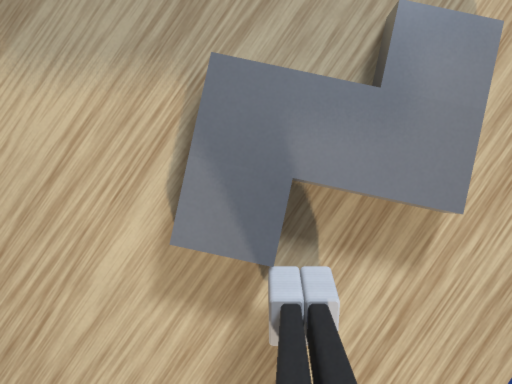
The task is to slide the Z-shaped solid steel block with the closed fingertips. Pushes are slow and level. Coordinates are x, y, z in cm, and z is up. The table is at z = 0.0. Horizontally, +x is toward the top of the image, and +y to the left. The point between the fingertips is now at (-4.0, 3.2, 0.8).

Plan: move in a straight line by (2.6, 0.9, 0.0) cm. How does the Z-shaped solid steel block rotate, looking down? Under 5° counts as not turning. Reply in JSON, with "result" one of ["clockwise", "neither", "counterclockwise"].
{"result": "clockwise"}
